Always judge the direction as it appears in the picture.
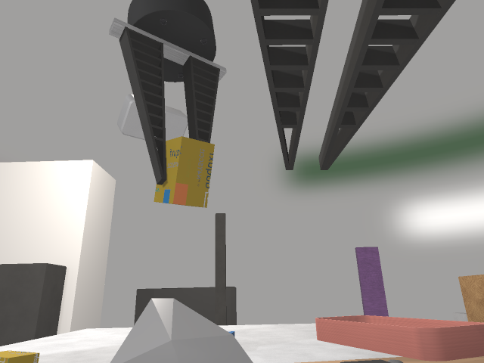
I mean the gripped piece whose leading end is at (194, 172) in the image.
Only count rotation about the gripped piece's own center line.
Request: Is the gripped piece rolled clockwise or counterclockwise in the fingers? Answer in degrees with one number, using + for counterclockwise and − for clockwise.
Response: 1.7
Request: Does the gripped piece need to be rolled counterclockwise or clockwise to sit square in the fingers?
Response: Clockwise
